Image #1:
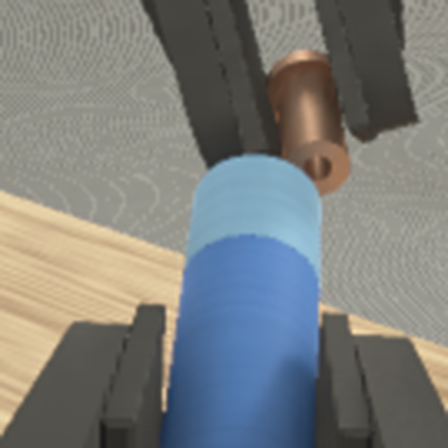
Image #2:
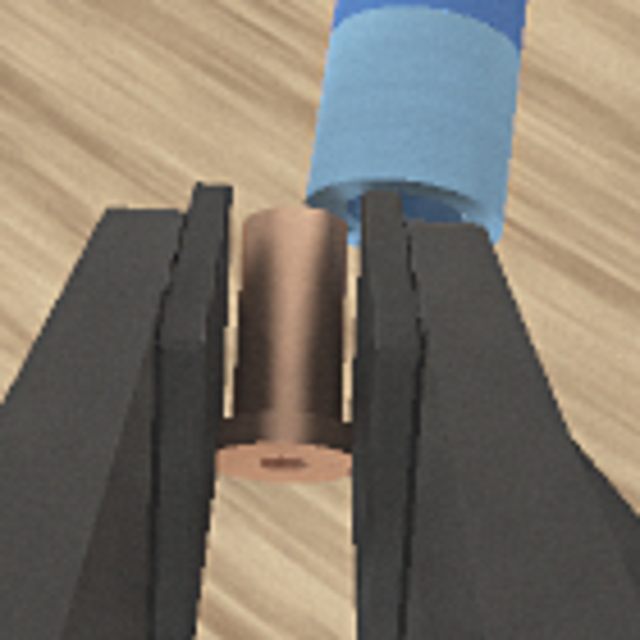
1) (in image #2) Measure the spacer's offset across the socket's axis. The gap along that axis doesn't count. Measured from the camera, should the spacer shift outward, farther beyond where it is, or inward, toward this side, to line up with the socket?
Outward
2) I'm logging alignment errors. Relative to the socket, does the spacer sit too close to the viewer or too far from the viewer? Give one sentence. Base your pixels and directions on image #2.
It sits too close to the viewer.
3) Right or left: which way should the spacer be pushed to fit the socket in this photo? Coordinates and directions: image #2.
It should be pushed to the right.
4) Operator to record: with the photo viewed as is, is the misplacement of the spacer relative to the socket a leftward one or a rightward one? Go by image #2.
Leftward
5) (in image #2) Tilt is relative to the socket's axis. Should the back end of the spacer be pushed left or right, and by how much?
Left, 5.6°
